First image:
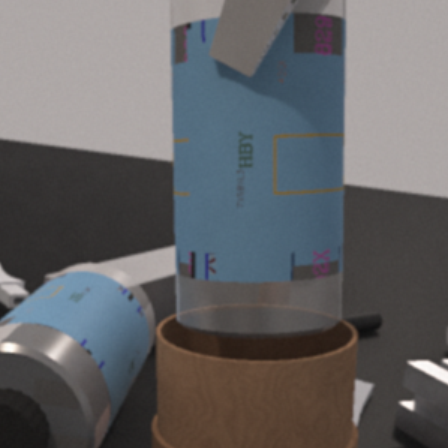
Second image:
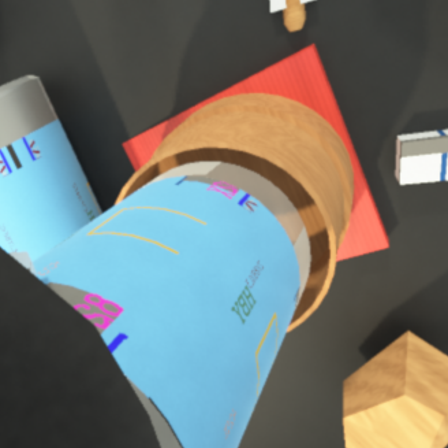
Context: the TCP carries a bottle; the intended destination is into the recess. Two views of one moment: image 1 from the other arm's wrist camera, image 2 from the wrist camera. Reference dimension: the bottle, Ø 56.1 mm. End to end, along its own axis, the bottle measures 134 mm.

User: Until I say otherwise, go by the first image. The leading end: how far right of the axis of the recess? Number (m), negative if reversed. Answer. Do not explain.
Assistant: 0.001
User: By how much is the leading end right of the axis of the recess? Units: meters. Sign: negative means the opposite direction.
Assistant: 0.001
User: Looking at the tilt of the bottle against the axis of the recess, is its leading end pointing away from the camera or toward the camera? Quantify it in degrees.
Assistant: Toward, 5 deg
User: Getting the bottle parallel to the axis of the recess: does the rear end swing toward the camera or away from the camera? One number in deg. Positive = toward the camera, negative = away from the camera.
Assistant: 5
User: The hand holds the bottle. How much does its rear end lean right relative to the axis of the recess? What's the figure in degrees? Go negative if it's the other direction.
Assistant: -1
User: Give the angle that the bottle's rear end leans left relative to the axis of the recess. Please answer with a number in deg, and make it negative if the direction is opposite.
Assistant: 1
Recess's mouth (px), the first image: (255, 330)
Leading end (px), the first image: (257, 322)
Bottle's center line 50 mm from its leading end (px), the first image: (257, 175)
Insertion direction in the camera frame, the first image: [0.02, 0.96, 0.28]
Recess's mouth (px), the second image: (212, 253)
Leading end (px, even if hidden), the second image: (211, 252)
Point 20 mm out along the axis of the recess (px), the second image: (194, 283)
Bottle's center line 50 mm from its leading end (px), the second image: (146, 329)
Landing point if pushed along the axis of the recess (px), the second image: (213, 248)
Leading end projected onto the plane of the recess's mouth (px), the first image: (257, 329)
